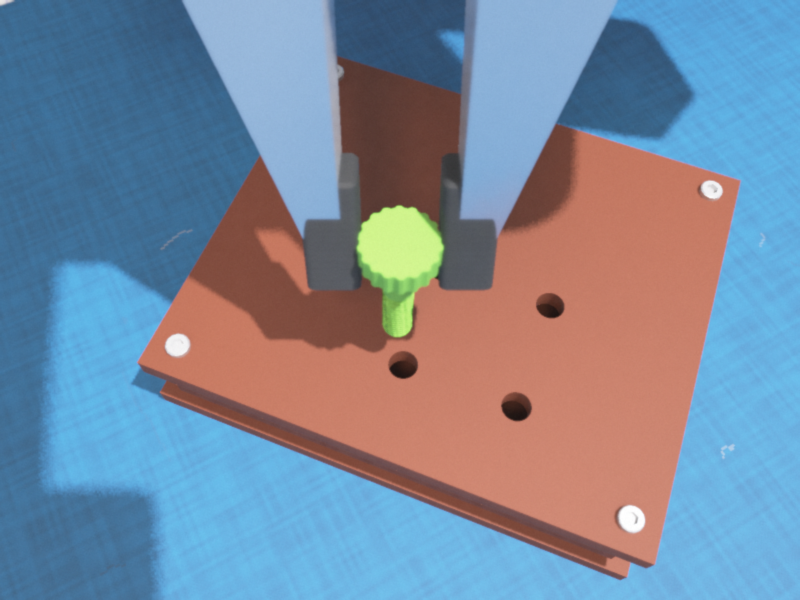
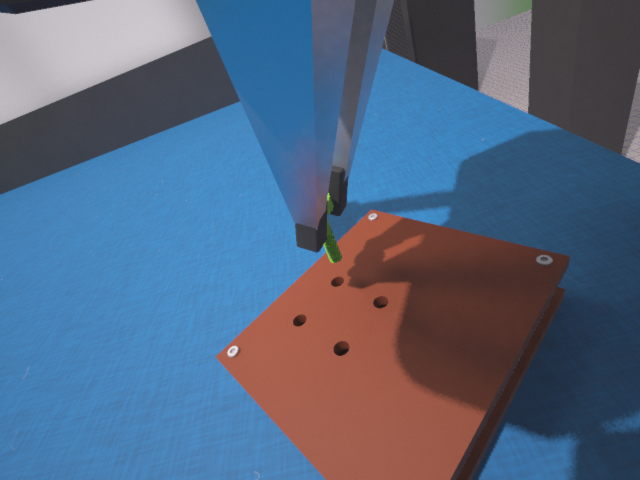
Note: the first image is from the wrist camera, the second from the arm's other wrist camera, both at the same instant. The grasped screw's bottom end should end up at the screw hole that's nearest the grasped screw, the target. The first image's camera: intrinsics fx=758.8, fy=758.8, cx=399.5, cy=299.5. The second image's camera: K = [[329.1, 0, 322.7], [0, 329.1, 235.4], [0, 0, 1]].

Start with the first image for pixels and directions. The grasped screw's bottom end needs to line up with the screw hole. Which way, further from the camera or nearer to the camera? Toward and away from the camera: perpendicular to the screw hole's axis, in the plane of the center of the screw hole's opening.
nearer

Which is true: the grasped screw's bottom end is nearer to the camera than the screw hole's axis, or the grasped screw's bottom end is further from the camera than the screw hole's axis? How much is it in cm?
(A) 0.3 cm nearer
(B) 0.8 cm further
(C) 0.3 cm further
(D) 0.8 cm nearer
C

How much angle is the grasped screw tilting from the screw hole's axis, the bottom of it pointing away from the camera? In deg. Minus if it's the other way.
0
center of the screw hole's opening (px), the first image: [403, 364]
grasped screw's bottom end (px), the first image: [397, 324]
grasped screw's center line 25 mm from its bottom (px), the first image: [400, 248]
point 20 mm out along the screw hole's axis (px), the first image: [406, 317]
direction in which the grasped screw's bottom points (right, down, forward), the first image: [-0.02, 0.46, 0.89]
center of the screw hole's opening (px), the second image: [337, 281]
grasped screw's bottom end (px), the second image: [336, 258]
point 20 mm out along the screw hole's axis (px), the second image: [321, 244]
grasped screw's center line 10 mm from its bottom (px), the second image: [328, 238]
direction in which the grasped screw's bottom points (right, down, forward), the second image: [0.32, 0.76, 0.57]
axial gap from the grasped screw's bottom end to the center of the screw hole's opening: 1.1 cm
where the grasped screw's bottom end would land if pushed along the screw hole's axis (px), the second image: [344, 279]
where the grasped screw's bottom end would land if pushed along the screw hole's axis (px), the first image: [396, 350]
